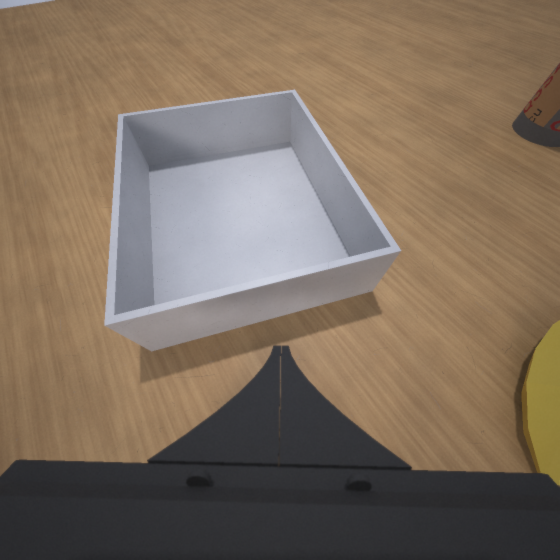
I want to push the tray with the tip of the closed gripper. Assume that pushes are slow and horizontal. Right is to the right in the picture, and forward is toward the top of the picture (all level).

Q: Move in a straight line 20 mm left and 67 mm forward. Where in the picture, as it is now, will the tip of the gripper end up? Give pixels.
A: (246, 232)

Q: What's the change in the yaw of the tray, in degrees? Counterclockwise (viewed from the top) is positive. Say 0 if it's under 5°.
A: 0
